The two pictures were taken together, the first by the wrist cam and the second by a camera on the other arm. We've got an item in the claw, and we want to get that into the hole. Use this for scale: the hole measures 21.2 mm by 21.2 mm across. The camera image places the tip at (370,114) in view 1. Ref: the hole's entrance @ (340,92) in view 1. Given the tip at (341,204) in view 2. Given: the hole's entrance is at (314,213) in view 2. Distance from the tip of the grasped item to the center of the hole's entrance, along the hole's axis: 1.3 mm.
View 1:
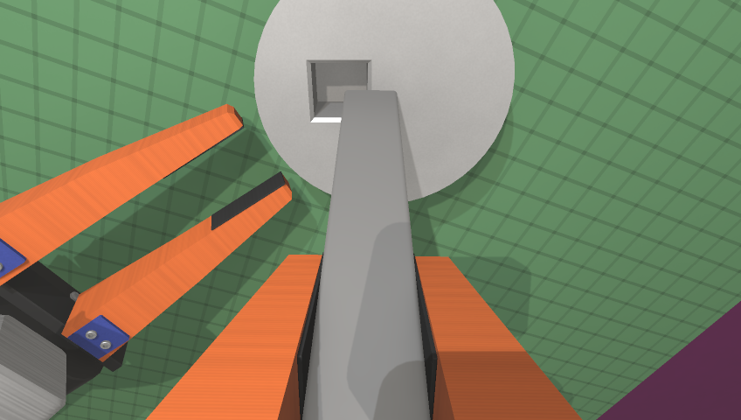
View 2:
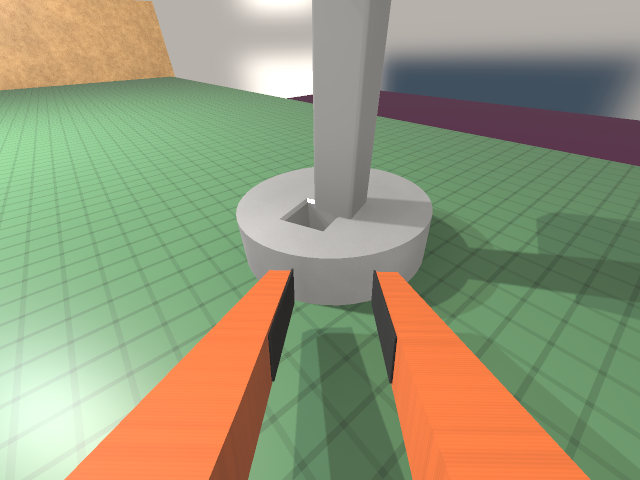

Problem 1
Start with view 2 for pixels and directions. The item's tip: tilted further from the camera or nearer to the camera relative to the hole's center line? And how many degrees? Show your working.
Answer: If it were straight, the item would be seen about 62° from end-on
It's seen about 58° from end-on
Its rear end leans 62 - 58 = 4° nearer to the camera, so its tip points further from the camera
Answer: further, 4 degrees
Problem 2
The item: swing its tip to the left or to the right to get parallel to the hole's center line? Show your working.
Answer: Tip at (341,204)
50 mm back along its center line: (347,91)
If it were straight, that would be at (340,90)
The difference has a component of 6.6 px to the right
At about 2.57 px/mm, that's 6.6 / 2.57 = 2.6 mm
Its rear end leans asin(2.6 / 50) = 3° that way, so its tip points to the left
Answer: right
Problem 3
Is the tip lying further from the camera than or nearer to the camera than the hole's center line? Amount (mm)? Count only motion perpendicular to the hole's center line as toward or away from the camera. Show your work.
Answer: View 2: tip at (341,204), hole at (314,213)
View 1: tip at (370,114), hole at (340,92)
Let g be the gap along the axis, d the offset away from view 2's camera, and s the offset to the right in view 2
s ≈ 13.1 mm
In view 2 it looks 3.7 mm out along the axis: 0.87 g + 0.49 d - 0.03 s = 3.7
In view 1 it looks 12.6 mm across the axis (right is positive): 0.81 d + 0.59 s = 12.6
Solving: g = 1.3 mm, d = 6.0 mm
Answer: further, 6.0 mm
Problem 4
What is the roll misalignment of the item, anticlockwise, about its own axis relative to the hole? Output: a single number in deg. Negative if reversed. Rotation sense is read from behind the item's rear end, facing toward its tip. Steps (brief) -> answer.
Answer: Across its tip, its midline runs from (323,198) to (359,209)
Matched to the hole, that would run from (323,198) to (359,209)
So it's rolled about 0°
Answer: 0
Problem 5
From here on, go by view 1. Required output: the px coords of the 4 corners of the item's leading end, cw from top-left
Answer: (344,89), (397,90), (394,137), (345,137)
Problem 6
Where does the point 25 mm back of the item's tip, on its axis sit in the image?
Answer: (370,146)
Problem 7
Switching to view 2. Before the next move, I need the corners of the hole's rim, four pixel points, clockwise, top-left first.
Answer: (283,218), (307,199), (343,208), (322,229)
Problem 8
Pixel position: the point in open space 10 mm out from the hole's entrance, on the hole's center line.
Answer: (313,194)
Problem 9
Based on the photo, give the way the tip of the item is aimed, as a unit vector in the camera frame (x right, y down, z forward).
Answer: [-0.03, 0.77, 0.64]
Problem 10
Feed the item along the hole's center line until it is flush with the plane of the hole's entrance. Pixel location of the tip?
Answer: (341,206)
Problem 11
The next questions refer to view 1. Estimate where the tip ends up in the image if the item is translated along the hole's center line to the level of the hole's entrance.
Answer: (370,113)
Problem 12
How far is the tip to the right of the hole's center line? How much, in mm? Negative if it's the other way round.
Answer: 11.7
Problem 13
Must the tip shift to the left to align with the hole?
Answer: yes
